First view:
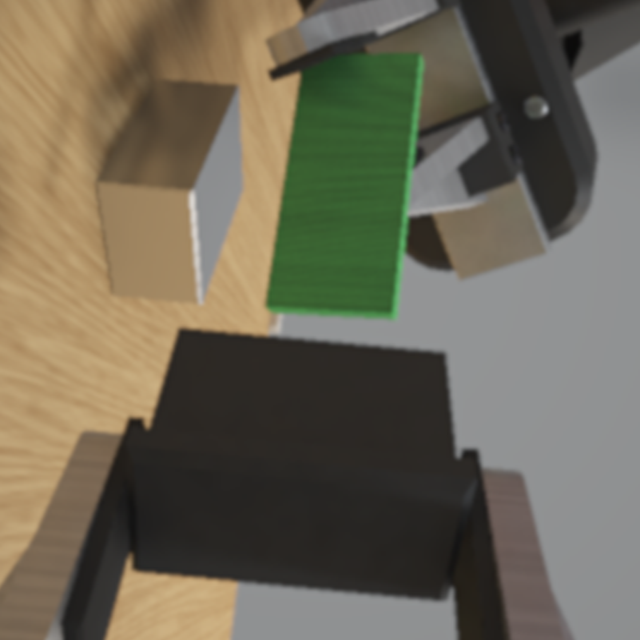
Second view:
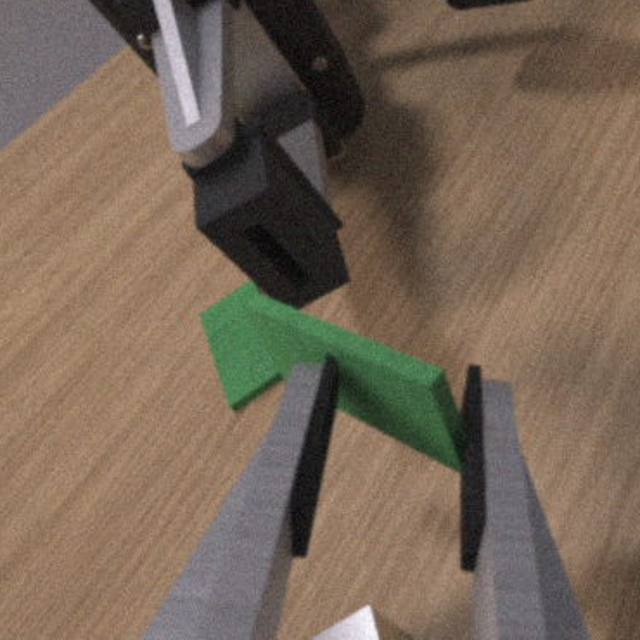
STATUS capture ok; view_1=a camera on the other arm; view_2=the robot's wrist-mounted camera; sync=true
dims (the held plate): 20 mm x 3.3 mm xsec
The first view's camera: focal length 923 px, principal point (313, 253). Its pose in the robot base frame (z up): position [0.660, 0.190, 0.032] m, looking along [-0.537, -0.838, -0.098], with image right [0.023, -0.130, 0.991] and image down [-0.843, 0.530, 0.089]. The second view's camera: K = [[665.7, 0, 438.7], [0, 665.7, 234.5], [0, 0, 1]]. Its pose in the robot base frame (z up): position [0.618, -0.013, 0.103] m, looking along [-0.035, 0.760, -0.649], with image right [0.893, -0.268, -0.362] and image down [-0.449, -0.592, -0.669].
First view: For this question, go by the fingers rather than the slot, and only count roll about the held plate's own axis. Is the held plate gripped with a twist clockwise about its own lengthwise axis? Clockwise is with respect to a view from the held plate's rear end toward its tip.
no
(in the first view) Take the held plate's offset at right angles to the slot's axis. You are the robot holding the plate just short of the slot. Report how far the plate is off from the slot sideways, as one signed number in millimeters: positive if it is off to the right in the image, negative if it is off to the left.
+2.2 mm
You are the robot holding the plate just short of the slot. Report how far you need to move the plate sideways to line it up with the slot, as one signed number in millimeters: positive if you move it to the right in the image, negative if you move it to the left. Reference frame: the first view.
-2.2 mm
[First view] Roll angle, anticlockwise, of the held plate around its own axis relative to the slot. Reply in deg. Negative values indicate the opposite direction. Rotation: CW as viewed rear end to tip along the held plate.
-15.4
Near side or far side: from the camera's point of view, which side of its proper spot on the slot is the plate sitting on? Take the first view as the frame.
Far side
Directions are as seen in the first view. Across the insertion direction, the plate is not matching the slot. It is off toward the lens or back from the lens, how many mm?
Back from the lens, 3.7 mm.
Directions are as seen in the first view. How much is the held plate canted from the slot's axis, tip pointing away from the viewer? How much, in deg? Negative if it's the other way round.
38.1
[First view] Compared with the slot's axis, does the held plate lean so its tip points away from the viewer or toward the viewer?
away
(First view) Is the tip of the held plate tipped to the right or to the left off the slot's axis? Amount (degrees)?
2.8° left
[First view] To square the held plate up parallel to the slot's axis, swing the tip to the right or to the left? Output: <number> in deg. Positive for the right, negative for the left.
2.8
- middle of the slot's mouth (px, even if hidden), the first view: (307, 388)
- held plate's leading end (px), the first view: (329, 313)
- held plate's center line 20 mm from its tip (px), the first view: (345, 192)
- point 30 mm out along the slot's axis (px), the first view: (319, 261)
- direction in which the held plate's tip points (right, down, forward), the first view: [-0.13, 0.93, -0.33]
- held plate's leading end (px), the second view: (270, 338)
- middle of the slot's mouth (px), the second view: (279, 257)
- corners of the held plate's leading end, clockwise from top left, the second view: (240, 303), (254, 292), (296, 369), (284, 381)
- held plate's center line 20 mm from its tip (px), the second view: (341, 372)
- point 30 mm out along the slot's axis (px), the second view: (300, 369)
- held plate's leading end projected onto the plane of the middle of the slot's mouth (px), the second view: (258, 259)
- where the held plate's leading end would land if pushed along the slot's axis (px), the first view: (322, 411)
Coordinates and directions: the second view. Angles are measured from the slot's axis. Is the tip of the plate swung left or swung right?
It's swung left.
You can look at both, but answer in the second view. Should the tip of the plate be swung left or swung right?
It should be swung right.
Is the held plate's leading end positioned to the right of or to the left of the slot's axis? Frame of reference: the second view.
left
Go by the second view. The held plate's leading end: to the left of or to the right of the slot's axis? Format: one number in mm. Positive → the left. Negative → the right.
4.3
